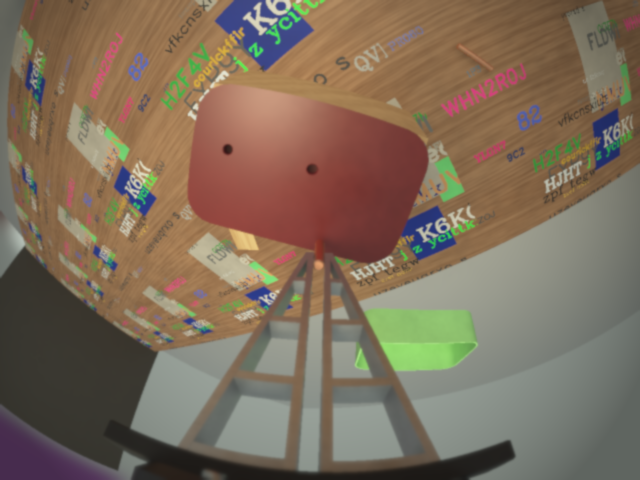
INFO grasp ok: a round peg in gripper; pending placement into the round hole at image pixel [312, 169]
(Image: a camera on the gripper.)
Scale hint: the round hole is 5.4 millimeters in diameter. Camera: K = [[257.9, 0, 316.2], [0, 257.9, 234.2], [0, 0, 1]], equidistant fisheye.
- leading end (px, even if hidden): [319, 243]
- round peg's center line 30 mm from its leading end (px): [318, 263]
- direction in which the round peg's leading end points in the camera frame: [0.03, -0.27, 0.96]
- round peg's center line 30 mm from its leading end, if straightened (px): [317, 273]
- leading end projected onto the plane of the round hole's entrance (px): [319, 241]
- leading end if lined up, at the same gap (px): [311, 170]

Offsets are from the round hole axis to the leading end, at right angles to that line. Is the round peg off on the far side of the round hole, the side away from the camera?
Yes

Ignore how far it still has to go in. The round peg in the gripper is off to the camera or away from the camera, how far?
Away from the camera, 39.9 mm.

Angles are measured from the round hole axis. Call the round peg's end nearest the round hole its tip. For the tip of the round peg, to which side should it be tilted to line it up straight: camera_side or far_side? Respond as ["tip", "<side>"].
["tip", "camera_side"]

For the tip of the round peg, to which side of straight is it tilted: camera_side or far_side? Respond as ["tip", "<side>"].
["tip", "far_side"]

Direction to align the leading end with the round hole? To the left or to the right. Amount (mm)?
left, 10.0 mm

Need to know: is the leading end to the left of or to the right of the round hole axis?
right
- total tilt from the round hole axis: 10 degrees
